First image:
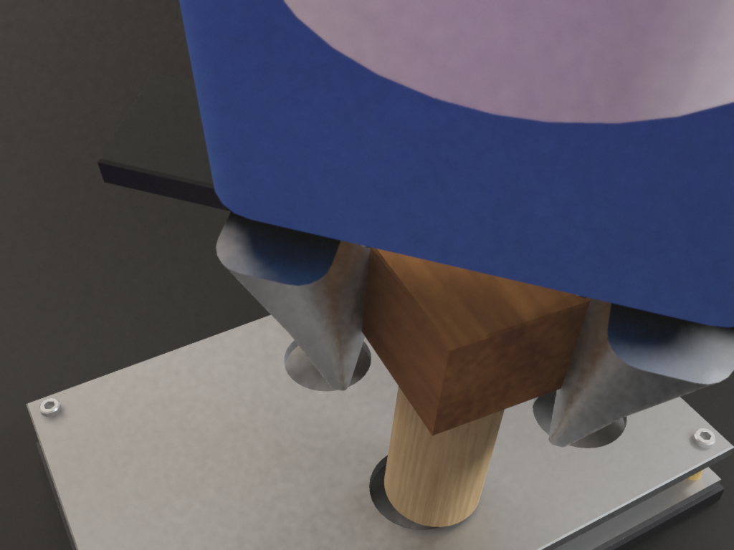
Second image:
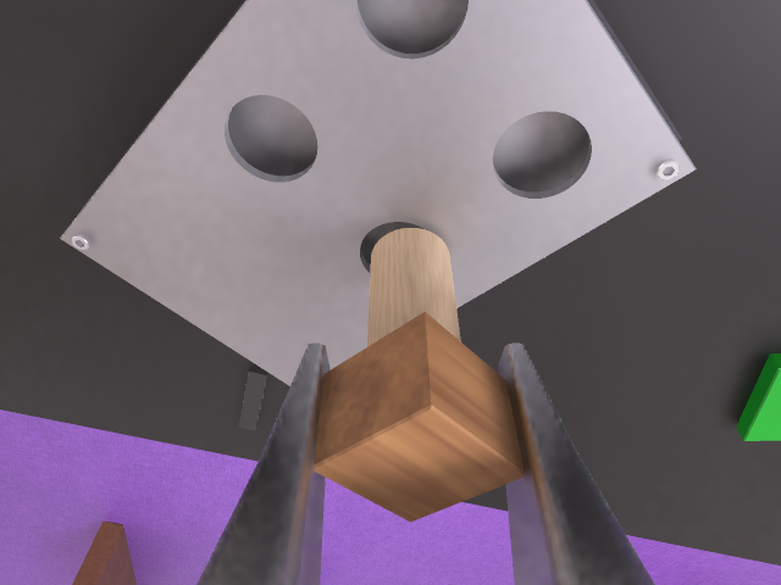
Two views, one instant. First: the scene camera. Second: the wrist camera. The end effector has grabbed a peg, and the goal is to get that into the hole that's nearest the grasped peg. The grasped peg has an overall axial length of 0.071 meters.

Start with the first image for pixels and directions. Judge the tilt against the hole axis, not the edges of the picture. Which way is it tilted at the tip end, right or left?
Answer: left
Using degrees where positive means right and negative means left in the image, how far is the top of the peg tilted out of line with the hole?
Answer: 5°
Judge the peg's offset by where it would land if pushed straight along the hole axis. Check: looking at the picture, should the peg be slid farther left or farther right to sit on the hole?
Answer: Farther left
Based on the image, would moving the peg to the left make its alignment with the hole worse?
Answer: No
